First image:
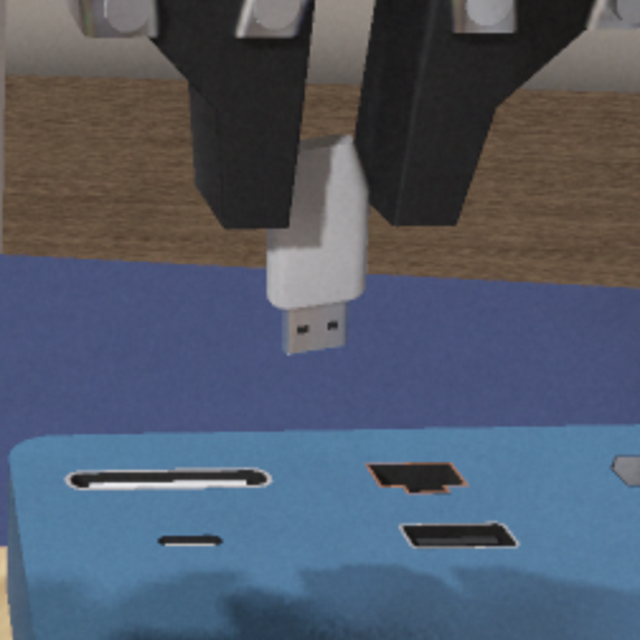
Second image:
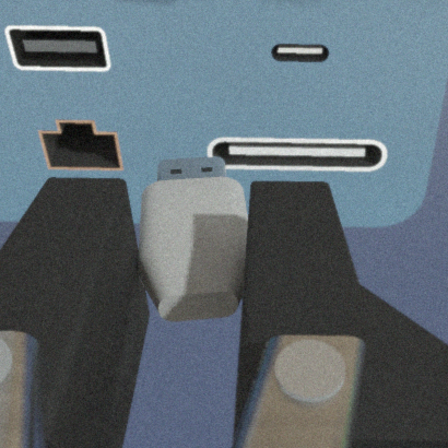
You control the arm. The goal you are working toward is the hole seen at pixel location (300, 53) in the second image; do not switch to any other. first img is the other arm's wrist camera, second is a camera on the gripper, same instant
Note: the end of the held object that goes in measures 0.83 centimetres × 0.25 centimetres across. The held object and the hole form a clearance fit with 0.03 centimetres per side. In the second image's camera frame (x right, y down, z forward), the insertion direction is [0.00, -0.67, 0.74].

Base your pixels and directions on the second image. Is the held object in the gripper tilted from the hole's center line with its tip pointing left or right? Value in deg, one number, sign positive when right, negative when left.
-7
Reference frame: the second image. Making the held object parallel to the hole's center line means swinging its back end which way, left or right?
left
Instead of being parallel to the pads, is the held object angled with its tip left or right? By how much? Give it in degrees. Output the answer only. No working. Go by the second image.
8° left
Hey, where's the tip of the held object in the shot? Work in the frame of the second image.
(191, 165)
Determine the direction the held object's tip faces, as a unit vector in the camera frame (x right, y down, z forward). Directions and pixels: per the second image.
[-0.14, -0.58, 0.80]
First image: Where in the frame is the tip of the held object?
(314, 346)
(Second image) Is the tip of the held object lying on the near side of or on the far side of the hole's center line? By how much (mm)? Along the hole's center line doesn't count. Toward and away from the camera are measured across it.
2.5 mm to the far side
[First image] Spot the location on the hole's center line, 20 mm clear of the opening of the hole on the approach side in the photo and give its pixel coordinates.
(203, 403)
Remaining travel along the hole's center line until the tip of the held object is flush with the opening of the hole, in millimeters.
26.8 mm
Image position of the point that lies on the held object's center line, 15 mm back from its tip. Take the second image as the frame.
(195, 236)
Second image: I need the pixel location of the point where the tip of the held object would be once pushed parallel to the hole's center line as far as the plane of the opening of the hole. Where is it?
(210, 58)
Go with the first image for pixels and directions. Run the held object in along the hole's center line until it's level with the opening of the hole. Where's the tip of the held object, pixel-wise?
(288, 534)
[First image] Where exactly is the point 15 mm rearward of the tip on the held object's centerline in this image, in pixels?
(317, 234)
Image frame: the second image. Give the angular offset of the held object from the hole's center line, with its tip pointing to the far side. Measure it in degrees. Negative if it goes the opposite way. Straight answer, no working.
7
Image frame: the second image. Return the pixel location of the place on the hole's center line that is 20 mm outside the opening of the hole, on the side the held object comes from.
(301, 127)
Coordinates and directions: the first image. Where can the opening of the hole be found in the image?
(190, 540)
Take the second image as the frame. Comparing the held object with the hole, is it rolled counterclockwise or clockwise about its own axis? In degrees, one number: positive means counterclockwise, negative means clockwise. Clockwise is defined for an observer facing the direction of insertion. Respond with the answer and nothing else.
0
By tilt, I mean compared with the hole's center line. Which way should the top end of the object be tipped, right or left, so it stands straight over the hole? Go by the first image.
It should be tipped right.
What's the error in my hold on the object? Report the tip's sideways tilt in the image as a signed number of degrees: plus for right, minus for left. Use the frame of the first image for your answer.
6°
